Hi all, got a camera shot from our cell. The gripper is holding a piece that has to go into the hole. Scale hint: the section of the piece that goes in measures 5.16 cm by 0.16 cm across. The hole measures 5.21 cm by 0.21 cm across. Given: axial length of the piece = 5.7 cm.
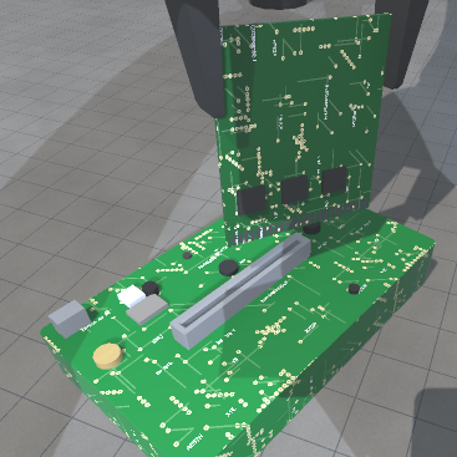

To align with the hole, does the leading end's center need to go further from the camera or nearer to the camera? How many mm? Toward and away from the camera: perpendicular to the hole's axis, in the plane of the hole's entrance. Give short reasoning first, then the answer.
Leading end at (302, 225), hole at (246, 277)
Gap along the axis ≈ 13.5 mm
Pushed straight in, it lands at (302, 257)
Its miss has a component of 17.4 px further from the camera
Scale that way ≈ 2.03 px/mm
Offset = 17.4 / 2.03 = 8.6 mm
Final answer: 8.6 mm nearer
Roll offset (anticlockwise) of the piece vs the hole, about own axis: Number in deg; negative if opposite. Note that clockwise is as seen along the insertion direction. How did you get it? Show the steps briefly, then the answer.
Across its leading end, its midline runs from (229, 246) to (365, 207)
Matched to the hole, that would run from (245, 258) to (348, 198)
So it's rolled about 19° clockwise
Final answer: -19
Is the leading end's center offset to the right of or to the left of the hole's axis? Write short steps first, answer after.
Leading end at (302, 225), hole at (246, 277)
Gap along the axis ≈ 13.5 mm
Pushed straight in, it lands at (302, 257)
Its miss has a component of 56.7 px to the right
Scale that way ≈ 3.04 px/mm
Offset = 56.7 / 3.04 = 18.7 mm
Final answer: Right
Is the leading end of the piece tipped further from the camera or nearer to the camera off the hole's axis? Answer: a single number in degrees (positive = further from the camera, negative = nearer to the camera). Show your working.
If it were straight, the piece would be seen about 53° from end-on
It's seen about 60° from end-on
Its top leans 60 - 53 = 7° further from the camera, so its leading end points nearer to the camera
Final answer: -7
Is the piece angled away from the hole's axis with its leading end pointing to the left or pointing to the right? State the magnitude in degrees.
1° left
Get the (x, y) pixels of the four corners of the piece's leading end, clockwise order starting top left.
(228, 245), (364, 206), (367, 208), (230, 247)
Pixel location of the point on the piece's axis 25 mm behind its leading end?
(304, 148)
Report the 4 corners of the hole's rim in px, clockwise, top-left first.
(181, 322), (296, 238), (300, 240), (186, 325)
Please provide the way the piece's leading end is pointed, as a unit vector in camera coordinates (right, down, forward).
[-0.02, 0.78, 0.62]
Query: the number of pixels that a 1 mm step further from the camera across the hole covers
2.1
